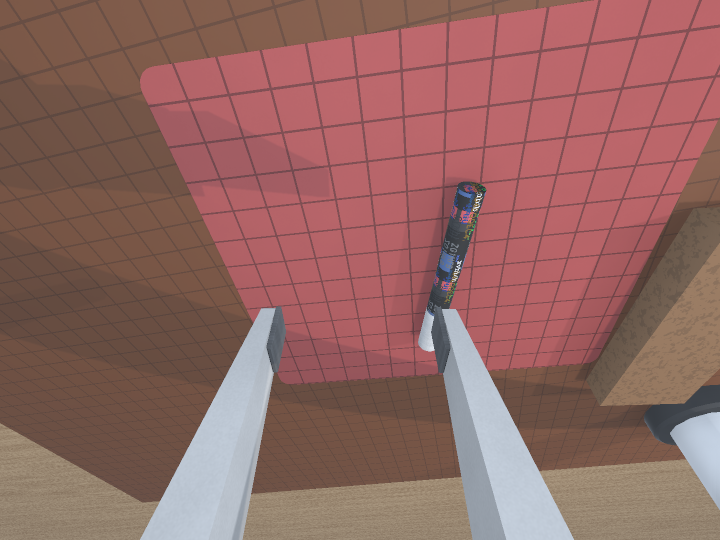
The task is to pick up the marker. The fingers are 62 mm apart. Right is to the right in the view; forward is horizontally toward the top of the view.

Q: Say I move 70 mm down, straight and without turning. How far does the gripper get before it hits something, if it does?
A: All the way

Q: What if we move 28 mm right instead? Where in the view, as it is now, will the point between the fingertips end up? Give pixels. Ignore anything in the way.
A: (425, 319)

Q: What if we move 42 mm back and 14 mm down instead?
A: (358, 352)

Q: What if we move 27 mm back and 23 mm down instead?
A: (358, 320)

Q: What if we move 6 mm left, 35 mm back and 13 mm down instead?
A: (346, 346)
